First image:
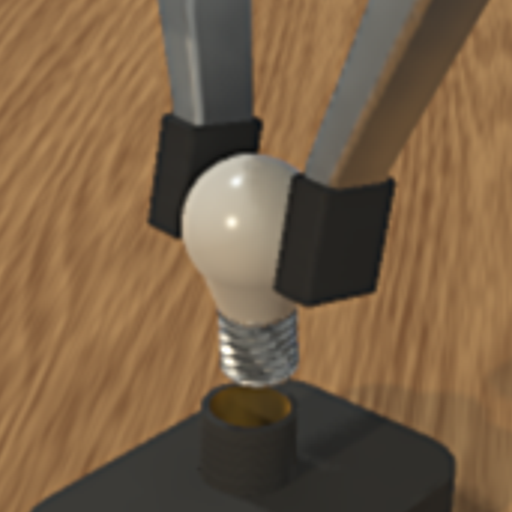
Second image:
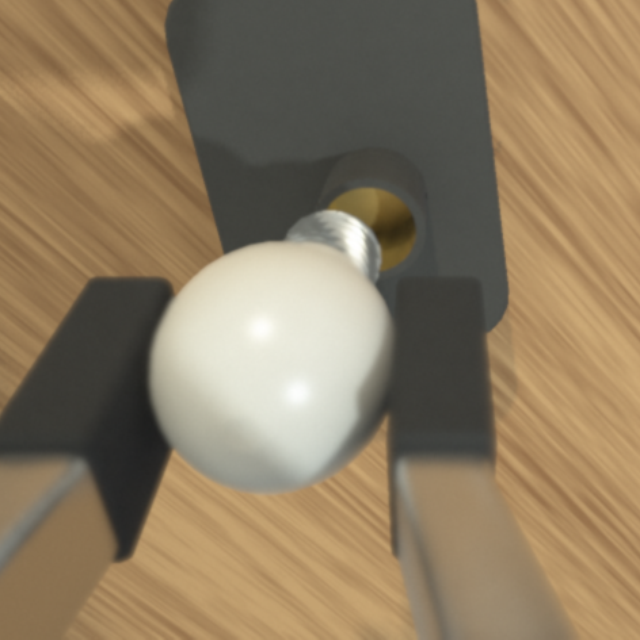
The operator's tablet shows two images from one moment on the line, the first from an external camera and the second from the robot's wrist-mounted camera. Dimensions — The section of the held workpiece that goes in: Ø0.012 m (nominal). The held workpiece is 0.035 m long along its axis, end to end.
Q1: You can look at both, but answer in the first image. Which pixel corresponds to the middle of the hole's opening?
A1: (249, 405)
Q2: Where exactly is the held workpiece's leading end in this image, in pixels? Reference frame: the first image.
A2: (260, 364)
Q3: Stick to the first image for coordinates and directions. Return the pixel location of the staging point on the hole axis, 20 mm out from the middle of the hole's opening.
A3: (254, 291)
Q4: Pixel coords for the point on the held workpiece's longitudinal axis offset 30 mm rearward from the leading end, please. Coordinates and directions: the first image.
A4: (252, 195)
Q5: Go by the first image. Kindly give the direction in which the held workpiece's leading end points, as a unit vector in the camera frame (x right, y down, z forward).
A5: [-0.02, 0.84, 0.55]
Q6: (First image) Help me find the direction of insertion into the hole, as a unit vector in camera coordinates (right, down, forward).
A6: [-0.08, 0.90, 0.43]
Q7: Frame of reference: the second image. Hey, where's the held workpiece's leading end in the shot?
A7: (332, 255)
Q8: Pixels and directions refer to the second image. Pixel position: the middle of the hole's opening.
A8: (369, 231)
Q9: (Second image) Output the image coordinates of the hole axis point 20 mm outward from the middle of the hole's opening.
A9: (352, 316)
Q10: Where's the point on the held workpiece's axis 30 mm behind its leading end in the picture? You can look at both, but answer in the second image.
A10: (262, 395)
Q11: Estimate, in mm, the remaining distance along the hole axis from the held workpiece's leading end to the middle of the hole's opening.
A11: 9.3 mm
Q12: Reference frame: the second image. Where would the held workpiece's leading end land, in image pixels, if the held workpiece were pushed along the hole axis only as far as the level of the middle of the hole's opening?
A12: (342, 221)
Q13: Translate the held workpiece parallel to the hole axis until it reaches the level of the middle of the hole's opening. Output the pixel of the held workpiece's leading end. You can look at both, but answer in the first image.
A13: (257, 417)
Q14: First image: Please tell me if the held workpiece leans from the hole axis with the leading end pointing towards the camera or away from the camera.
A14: Away
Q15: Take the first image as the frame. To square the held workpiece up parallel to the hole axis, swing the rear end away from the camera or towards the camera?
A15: Away
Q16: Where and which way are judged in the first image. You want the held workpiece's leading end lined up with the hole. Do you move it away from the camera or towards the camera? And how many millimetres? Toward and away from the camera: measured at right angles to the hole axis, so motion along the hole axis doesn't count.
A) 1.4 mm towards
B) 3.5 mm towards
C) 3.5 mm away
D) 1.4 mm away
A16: C
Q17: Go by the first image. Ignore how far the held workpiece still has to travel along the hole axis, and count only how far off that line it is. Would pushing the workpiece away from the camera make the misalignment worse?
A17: No
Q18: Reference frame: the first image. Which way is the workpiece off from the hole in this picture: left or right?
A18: right
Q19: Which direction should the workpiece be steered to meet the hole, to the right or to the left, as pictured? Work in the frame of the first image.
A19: It should be steered to the left.
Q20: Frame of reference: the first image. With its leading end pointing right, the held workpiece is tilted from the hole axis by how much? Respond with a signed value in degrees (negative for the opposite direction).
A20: 4
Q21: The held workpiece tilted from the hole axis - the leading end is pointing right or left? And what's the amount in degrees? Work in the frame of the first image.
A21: Right, 4 degrees
